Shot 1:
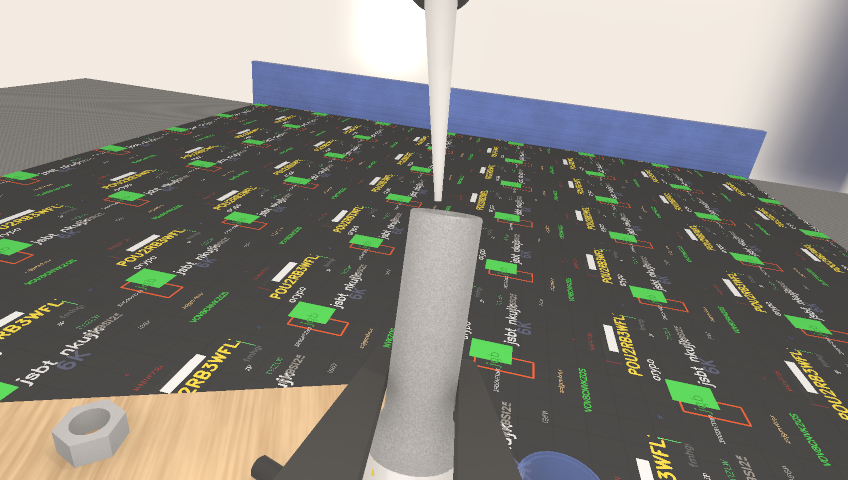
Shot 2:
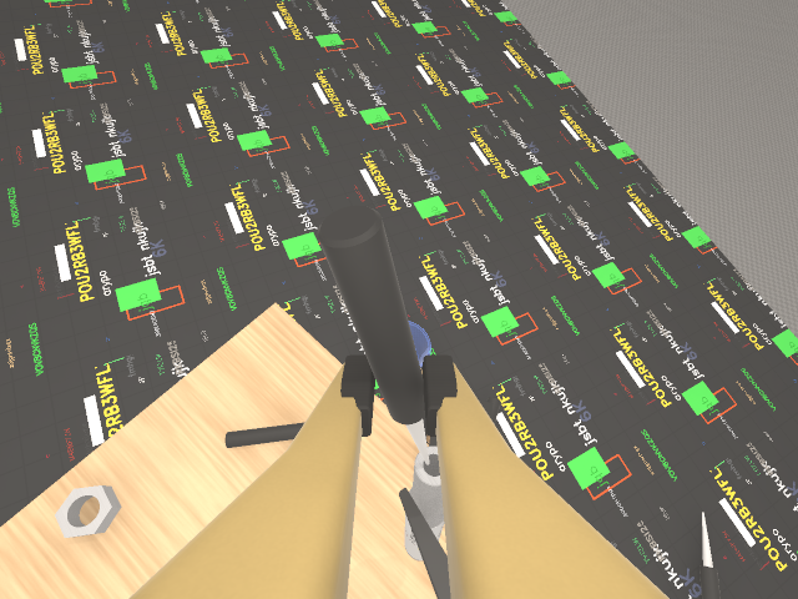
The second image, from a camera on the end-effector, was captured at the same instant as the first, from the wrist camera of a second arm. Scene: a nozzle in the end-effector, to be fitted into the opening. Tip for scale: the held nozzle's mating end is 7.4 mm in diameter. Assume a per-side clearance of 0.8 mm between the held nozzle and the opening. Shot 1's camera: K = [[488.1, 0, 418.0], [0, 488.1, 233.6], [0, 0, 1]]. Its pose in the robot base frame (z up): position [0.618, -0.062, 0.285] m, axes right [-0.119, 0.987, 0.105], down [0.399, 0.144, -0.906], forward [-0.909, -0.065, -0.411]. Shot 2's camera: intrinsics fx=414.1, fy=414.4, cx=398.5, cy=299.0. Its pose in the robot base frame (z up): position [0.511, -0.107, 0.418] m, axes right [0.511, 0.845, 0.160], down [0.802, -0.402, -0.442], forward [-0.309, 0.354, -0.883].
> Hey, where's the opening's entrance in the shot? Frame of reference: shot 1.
[446, 213]
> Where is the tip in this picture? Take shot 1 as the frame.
[438, 201]
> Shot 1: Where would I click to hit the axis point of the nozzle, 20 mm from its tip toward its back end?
[439, 110]
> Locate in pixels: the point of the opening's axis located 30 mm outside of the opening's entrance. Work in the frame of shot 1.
[467, 71]
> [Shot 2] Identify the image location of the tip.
[427, 463]
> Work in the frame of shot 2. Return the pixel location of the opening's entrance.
[434, 465]
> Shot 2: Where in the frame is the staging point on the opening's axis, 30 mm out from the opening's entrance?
[439, 433]
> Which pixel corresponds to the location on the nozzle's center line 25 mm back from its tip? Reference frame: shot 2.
[418, 434]
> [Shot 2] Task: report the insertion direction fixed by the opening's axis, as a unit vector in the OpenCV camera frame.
[0.00, 0.66, 0.75]
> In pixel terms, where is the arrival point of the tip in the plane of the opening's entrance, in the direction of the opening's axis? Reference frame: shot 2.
[427, 465]
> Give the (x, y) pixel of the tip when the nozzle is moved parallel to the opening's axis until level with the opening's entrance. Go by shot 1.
[436, 211]
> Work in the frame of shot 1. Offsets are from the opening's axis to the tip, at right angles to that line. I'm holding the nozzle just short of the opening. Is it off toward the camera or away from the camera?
It's off away from the camera.
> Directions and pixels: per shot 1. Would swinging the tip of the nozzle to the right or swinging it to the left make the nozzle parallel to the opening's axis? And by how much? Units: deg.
7.3° left
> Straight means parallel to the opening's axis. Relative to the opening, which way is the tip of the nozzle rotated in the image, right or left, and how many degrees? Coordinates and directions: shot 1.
Right, 7.3 degrees
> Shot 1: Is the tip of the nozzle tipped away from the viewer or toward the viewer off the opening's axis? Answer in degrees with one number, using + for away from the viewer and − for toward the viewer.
-8.0
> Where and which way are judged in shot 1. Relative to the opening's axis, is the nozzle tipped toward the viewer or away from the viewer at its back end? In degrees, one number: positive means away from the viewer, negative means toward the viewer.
8.0
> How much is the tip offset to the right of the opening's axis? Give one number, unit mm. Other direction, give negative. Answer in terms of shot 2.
-2.6
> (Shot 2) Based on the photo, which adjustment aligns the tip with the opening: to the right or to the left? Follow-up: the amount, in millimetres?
2.6 mm right
